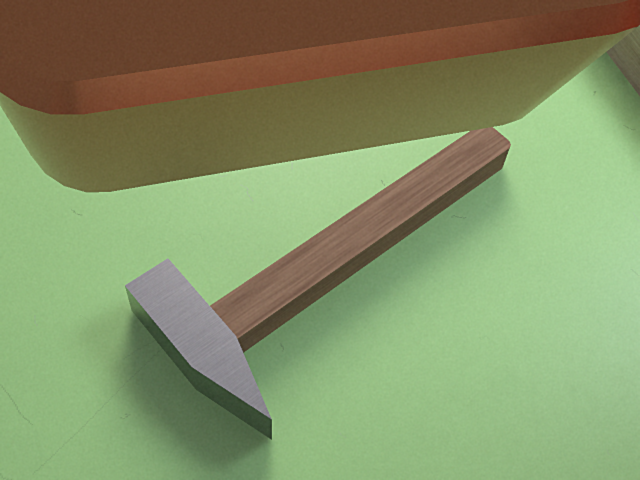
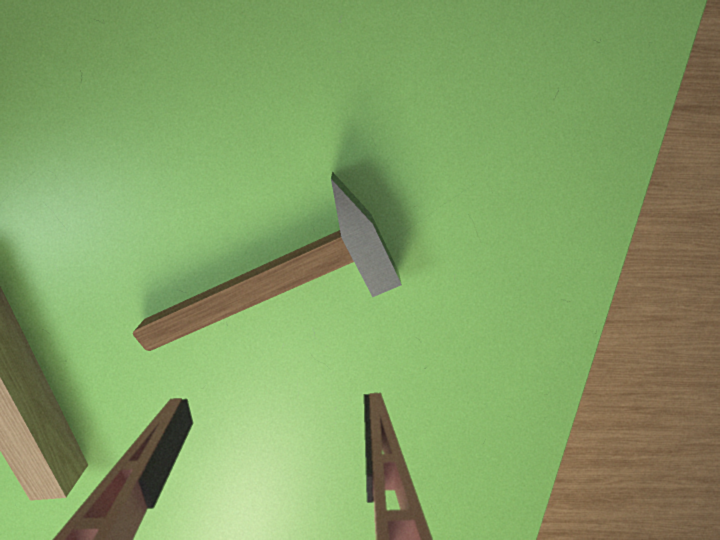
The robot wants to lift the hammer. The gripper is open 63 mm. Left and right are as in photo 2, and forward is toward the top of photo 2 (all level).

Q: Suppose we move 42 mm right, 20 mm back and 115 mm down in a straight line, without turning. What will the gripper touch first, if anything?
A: Nothing
